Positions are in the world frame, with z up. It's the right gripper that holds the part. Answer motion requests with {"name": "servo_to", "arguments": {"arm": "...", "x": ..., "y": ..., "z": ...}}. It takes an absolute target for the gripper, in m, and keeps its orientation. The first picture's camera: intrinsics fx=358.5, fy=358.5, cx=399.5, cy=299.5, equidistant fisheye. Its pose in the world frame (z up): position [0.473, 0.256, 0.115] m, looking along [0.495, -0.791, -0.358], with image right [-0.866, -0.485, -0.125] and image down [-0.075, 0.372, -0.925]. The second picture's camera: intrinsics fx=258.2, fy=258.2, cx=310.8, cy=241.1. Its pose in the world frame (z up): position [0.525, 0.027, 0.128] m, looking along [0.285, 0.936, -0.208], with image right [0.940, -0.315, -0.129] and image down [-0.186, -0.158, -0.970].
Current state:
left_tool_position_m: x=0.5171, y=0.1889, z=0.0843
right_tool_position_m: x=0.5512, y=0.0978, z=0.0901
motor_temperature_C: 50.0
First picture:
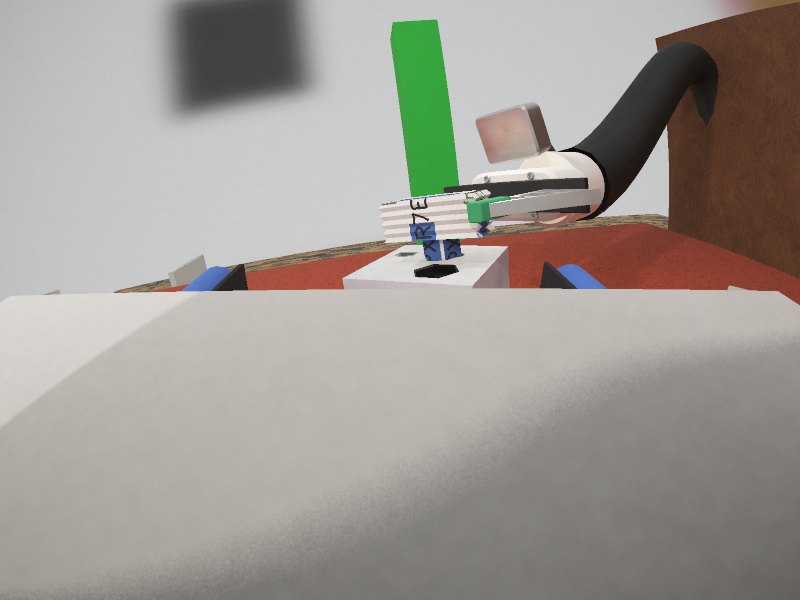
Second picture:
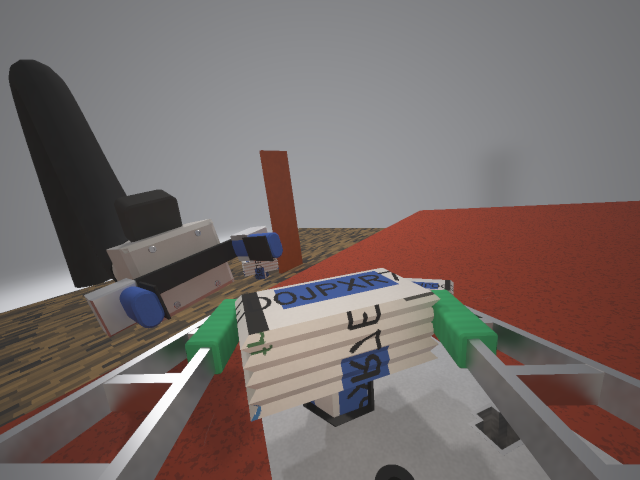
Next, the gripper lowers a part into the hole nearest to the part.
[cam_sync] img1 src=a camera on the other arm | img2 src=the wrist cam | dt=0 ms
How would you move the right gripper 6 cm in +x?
{"name": "servo_to", "arguments": {"arm": "right", "x": 0.6112, "y": 0.0978, "z": 0.0901}}
